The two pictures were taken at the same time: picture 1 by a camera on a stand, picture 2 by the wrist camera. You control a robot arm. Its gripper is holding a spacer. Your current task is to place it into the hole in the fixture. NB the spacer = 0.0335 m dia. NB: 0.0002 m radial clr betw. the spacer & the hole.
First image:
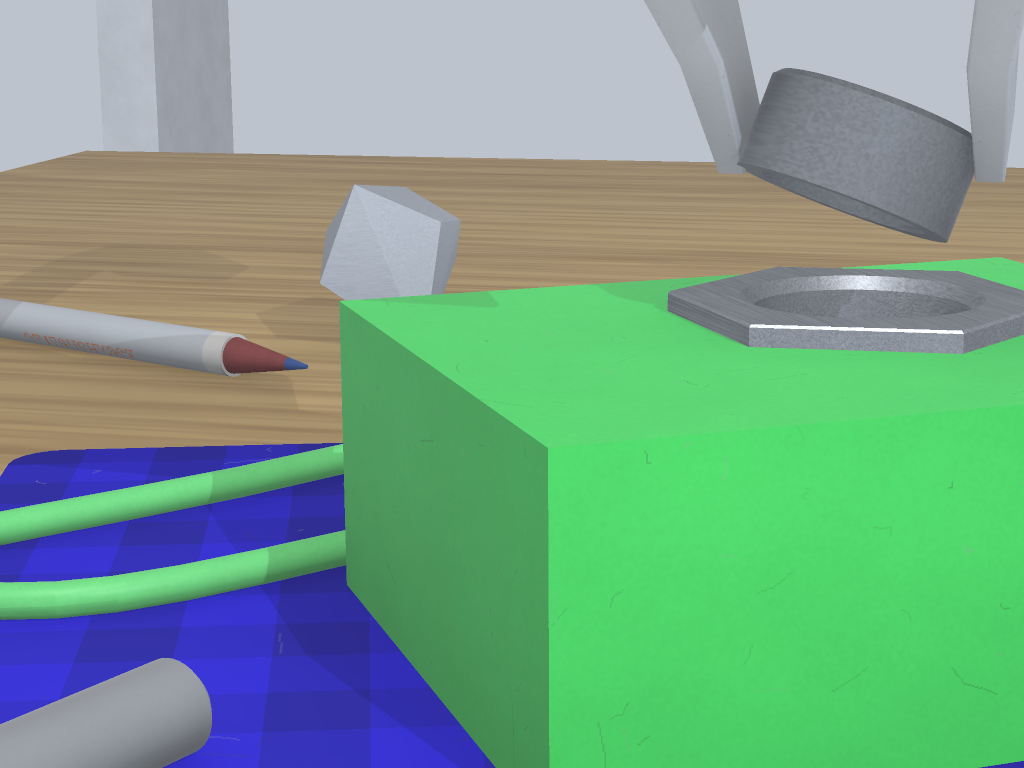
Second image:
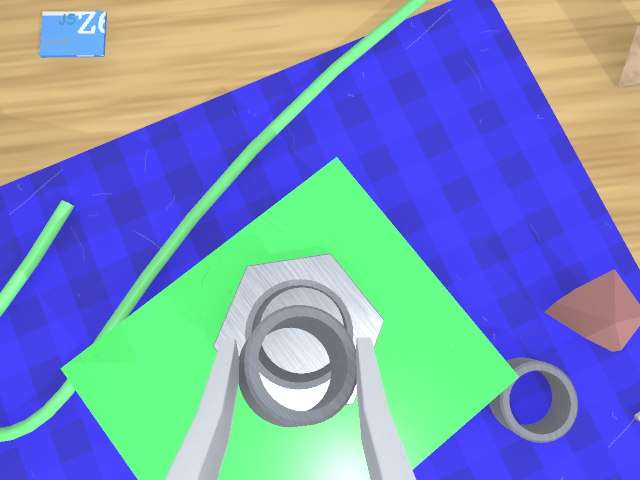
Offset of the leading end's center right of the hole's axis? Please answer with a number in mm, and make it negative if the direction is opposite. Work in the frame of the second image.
-2
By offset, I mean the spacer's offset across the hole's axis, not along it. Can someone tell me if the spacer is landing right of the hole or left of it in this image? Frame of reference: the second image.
It's landing left of it.
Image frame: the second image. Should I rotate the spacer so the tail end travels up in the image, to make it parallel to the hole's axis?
No
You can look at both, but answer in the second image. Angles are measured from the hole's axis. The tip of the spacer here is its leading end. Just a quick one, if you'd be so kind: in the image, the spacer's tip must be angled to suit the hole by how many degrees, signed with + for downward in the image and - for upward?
-15°
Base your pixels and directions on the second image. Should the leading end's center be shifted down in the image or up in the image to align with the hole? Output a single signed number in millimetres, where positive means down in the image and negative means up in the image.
-10
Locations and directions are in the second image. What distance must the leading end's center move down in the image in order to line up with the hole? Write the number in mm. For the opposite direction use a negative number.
-10
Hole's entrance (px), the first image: (861, 295)
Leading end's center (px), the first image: (841, 203)
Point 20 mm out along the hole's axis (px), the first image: (865, 168)
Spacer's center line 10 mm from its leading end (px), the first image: (865, 140)
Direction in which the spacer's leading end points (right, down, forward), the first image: [-0.36, 0.93, 0.06]
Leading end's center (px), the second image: (291, 369)
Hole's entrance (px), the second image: (299, 333)
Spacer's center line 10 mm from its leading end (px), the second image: (299, 364)
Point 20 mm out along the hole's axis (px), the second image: (296, 337)
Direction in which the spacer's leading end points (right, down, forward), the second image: [-0.30, 0.39, 0.87]
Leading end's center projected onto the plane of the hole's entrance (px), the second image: (294, 362)
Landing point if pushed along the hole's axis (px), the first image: (838, 306)
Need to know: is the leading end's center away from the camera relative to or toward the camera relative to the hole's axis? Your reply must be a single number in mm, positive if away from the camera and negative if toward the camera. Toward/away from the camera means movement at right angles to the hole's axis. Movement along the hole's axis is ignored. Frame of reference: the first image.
-10
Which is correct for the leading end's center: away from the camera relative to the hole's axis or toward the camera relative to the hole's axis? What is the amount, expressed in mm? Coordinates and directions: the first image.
10 mm toward
